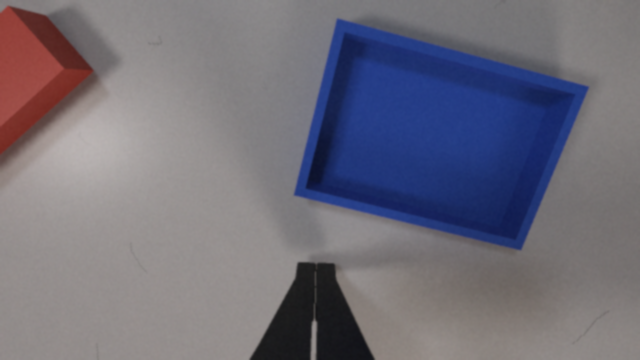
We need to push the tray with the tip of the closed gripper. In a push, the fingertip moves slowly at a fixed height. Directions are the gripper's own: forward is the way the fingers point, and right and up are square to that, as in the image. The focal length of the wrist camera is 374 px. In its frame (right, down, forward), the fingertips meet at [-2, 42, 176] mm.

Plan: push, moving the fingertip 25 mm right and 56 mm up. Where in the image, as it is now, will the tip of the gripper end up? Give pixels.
[377, 153]

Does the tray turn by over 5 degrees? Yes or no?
Yes
